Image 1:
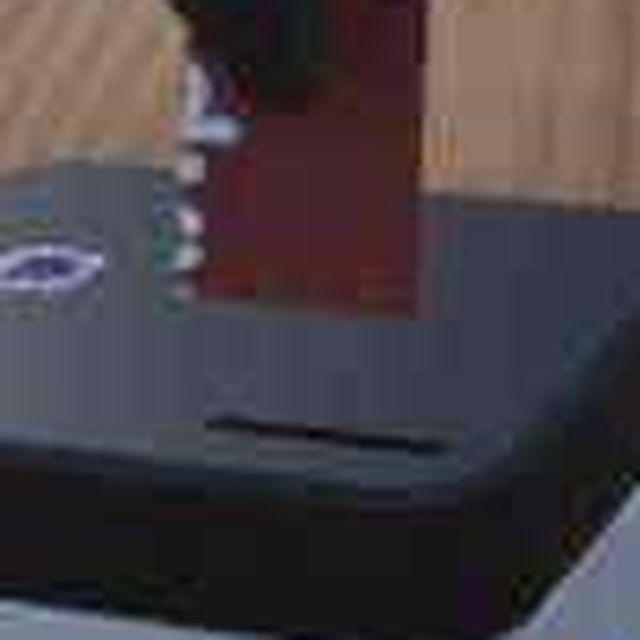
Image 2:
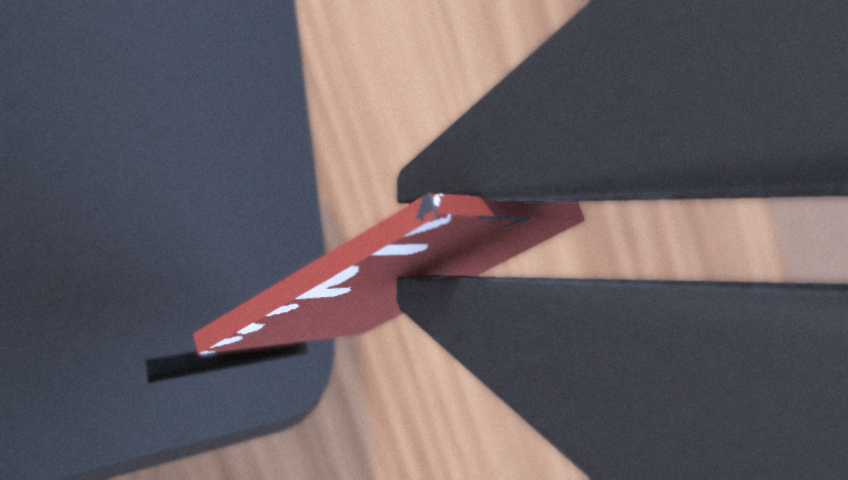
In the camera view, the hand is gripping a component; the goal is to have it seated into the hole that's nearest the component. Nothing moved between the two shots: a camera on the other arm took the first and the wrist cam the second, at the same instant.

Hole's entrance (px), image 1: (325, 436)
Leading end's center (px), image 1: (294, 304)
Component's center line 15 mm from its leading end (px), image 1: (301, 143)
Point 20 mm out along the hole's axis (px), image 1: (309, 235)
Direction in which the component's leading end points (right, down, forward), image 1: [-0.05, 0.99, 0.09]
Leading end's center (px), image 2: (284, 334)
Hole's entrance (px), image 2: (233, 356)
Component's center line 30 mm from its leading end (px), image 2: (499, 217)
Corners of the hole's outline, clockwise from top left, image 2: (145, 359), (305, 333), (308, 353), (148, 383)
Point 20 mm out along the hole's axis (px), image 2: (362, 345)
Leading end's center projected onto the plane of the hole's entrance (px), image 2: (210, 341)
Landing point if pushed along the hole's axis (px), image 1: (304, 423)

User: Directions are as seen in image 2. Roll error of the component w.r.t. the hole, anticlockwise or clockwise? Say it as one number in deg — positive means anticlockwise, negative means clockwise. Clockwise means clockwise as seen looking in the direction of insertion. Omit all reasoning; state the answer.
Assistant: -2.1

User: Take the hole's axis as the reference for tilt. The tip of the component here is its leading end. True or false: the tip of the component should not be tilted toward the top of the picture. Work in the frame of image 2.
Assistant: False

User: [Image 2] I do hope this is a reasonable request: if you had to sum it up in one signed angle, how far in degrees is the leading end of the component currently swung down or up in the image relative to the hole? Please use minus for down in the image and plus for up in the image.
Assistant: -16.5°

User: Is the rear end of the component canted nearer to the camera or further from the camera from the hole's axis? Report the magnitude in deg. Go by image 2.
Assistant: Nearer, 1.3 deg

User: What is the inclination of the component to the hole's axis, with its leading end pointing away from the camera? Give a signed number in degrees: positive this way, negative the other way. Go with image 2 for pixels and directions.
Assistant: 1.3

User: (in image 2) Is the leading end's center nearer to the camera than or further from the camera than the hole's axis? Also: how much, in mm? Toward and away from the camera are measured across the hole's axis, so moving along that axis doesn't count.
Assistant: Nearer, 3.3 mm

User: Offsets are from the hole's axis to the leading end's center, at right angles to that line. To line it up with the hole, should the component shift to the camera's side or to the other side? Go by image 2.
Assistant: the other side

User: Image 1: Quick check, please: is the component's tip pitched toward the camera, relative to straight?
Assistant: Yes

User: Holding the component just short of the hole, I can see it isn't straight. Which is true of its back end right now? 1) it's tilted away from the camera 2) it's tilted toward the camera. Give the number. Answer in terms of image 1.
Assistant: 1
